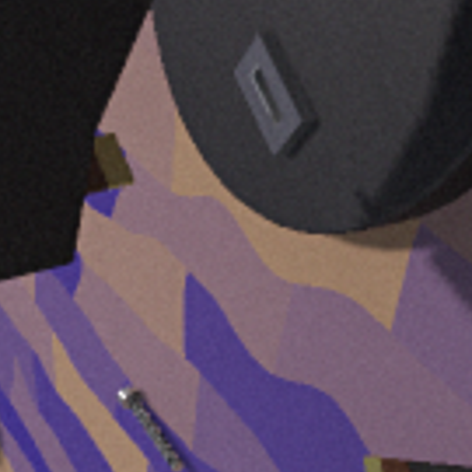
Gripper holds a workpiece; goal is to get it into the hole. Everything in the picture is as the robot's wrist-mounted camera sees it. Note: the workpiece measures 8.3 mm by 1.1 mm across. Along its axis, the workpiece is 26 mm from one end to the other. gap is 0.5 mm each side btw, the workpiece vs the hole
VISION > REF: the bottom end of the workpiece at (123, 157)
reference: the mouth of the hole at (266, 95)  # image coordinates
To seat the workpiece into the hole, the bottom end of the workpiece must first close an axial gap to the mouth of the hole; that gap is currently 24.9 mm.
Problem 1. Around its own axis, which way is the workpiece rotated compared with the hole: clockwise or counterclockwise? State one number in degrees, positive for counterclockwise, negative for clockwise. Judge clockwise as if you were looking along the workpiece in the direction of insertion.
-1
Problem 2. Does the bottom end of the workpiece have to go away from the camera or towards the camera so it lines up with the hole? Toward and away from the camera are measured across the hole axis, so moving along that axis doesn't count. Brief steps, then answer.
Tip at (123, 157), hole at (266, 95)
Gap along the axis ≈ 24.9 mm
Pushed straight in, it lands at (279, 130)
Its miss has a component of 9.7 px towards the camera
Scale that way ≈ 4.05 px/mm
Offset = 9.7 / 4.05 = 2.4 mm
Answer: Away
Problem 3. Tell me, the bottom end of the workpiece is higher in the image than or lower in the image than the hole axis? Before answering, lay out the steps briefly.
Tip at (123, 157), hole at (266, 95)
Gap along the axis ≈ 24.9 mm
Pushed straight in, it lands at (279, 130)
Its miss has a component of 36.8 px down in the image
Scale that way ≈ 6.86 px/mm
Offset = 36.8 / 6.86 = 5.4 mm
Answer: Lower
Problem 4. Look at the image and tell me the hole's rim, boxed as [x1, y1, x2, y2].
[251, 66, 281, 124]
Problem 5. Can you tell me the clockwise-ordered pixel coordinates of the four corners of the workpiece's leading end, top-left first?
(113, 131), (135, 180), (133, 184), (111, 136)
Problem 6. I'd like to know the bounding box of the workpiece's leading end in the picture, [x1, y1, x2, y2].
[111, 131, 135, 184]
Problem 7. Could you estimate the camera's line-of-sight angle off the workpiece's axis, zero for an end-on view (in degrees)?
64 degrees
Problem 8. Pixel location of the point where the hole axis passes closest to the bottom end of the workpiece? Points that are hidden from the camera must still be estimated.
(111, 121)
